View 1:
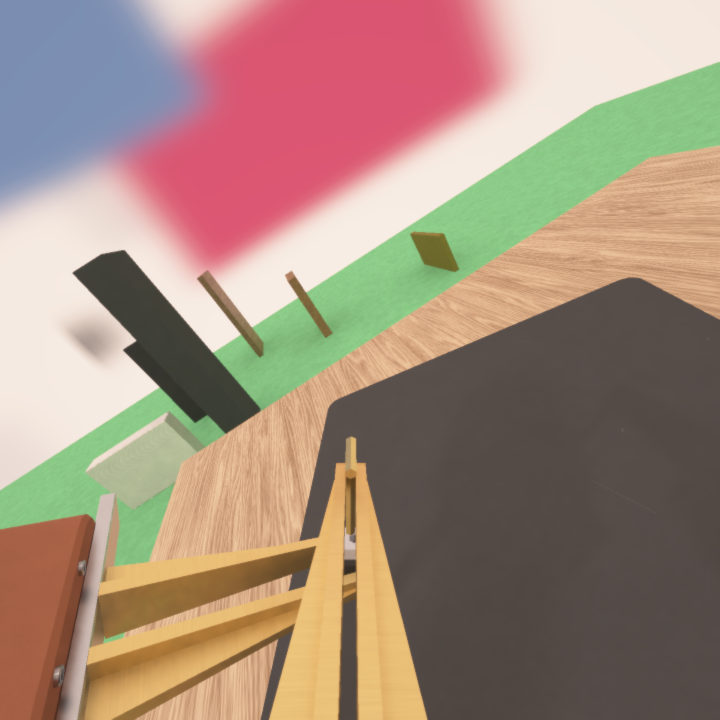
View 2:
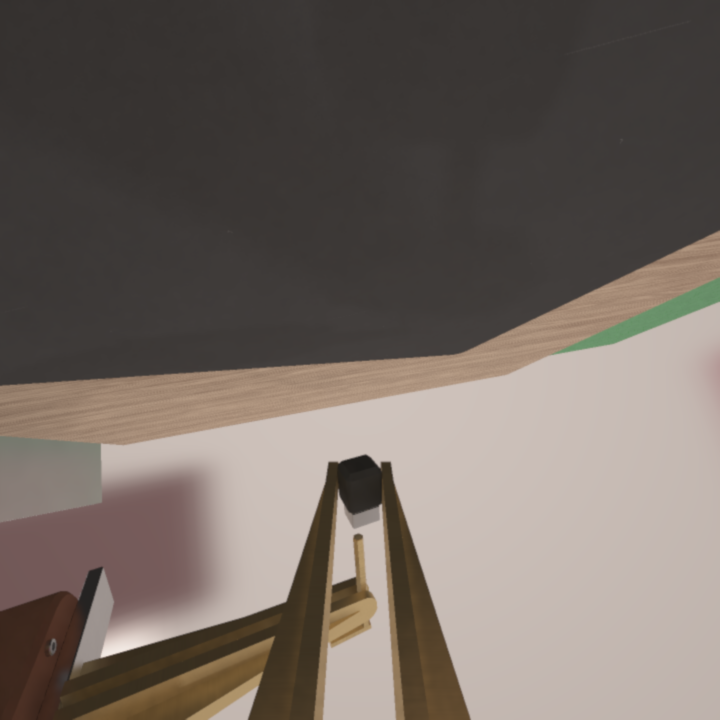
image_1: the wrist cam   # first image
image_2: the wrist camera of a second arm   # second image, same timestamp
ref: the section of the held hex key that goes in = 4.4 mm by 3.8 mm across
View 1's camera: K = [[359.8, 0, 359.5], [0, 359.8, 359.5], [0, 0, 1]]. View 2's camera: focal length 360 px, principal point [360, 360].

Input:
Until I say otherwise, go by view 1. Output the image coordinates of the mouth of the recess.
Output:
[354, 538]
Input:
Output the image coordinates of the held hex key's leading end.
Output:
[350, 531]
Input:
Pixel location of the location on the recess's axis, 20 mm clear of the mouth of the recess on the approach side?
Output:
[355, 504]
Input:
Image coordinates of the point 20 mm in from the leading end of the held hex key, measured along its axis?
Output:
[350, 496]
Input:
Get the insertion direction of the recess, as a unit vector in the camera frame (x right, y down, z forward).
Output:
[-0.03, 0.92, 0.40]
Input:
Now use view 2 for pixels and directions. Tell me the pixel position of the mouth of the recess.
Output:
[361, 515]
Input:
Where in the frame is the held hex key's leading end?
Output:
[358, 536]
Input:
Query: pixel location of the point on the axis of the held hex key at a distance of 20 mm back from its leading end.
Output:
[361, 576]
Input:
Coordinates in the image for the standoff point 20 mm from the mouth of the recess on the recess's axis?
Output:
[364, 555]
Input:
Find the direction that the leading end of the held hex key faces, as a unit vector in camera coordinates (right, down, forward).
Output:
[-0.06, -0.96, -0.27]
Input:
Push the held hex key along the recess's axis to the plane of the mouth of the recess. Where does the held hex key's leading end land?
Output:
[356, 521]
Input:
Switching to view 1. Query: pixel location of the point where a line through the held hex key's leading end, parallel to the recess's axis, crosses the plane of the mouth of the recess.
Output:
[349, 543]
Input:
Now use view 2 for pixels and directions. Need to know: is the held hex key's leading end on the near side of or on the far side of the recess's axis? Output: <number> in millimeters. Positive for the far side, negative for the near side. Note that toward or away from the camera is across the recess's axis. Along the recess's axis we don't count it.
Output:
-2.8
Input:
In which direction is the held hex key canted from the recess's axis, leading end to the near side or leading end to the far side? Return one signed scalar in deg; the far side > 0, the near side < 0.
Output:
1
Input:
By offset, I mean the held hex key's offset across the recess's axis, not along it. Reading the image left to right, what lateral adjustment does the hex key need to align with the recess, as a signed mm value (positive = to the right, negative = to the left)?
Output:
+2.1 mm
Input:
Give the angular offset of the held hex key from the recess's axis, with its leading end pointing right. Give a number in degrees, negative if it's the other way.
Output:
0
